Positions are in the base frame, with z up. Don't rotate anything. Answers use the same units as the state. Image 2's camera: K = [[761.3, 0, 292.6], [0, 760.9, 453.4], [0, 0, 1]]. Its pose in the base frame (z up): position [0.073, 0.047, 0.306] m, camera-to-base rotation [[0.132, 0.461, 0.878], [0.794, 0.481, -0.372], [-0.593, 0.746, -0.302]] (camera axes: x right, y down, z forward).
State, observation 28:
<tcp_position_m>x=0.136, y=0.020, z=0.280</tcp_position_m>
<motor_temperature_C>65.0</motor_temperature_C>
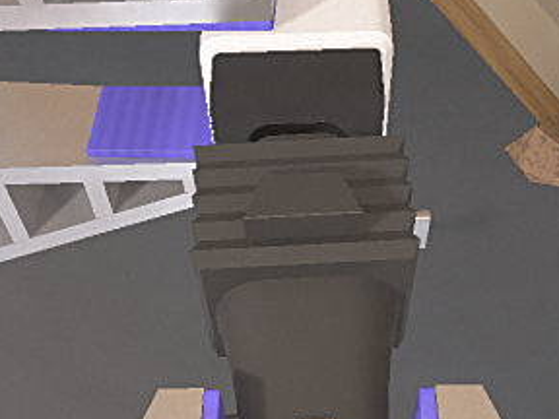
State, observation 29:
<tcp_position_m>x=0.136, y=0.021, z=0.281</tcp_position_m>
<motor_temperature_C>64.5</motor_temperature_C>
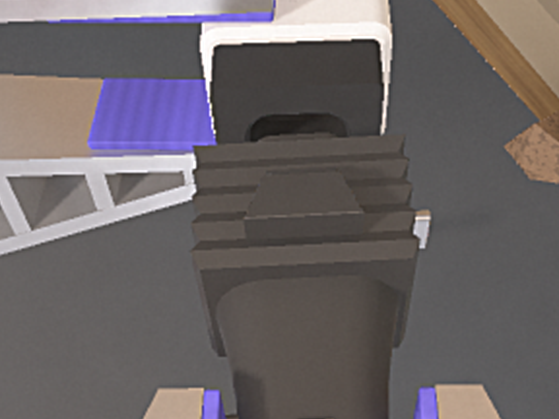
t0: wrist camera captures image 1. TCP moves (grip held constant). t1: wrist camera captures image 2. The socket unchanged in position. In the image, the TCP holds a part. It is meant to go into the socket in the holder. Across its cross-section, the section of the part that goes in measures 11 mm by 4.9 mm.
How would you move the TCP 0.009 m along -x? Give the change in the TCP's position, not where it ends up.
x=-0.009, y=0.000, z=0.000
